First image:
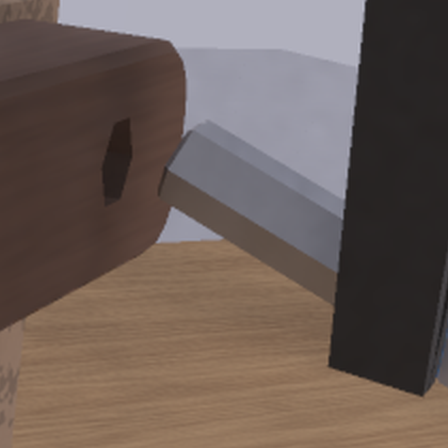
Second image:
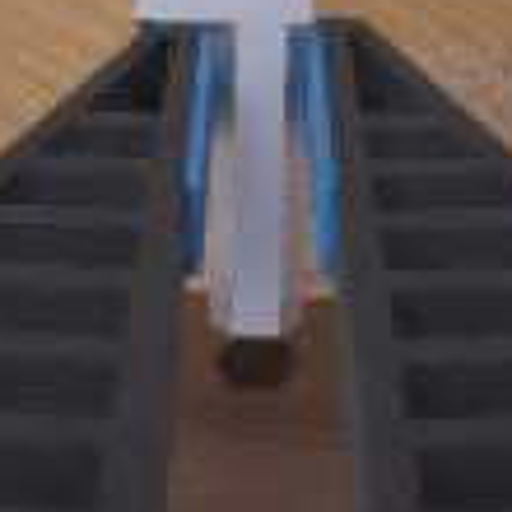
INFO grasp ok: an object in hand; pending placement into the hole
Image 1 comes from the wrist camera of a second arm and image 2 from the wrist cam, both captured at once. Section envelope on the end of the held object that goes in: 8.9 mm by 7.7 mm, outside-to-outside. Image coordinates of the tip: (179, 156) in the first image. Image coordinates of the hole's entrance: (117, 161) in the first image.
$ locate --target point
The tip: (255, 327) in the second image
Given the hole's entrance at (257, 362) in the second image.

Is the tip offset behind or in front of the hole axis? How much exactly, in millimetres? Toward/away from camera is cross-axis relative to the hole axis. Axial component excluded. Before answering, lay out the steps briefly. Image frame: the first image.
The first image: tip at (179, 156), hole at (117, 161)
The second image: tip at (255, 327), hole at (257, 362)
Let g be the gap along the axis, d the offset away from the first image's camera, and s the offset downward in the first image
s ≈ -1.6 mm
In the first image it looks 5.6 mm out along the axis: 0.96 g + 0.29 d = 5.6
In the second image it looks 0.0 mm across the axis (right is positive): -0.95 d + 0.31 s = 0.0
Solving: g = 6.0 mm, d = -0.5 mm
=> 0.5 mm in front
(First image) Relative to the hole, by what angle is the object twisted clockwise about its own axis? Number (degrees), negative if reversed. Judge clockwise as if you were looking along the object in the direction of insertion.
-6
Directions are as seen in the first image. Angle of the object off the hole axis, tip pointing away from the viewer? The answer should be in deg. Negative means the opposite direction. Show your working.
If it were straight, the object would be seen about 75° from end-on
It's seen about 79° from end-on
Its back end leans 79 - 75 = 4° away from the viewer, so its tip points toward the viewer
=> -4
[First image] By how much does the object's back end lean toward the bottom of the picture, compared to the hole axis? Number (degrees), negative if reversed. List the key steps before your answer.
Tip at (179, 156)
10 mm back along its center line: (271, 211)
If it were straight, that would be at (283, 174)
The difference has a component of 39.2 px toward the bottom of the picture
At about 10.83 px/mm, that's 39.2 / 10.83 = 3.6 mm
Its back end leans asin(3.6 / 10) = 21° that way, so its tip points toward the top of the picture
=> 21
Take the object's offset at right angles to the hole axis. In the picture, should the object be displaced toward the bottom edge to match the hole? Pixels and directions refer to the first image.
Yes
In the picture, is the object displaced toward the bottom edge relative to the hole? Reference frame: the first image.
No
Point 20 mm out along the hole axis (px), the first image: (324, 198)
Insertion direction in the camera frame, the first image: [-0.90, -0.13, 0.43]
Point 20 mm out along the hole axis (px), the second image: (251, 201)
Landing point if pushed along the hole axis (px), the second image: (257, 372)
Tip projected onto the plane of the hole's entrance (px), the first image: (118, 145)
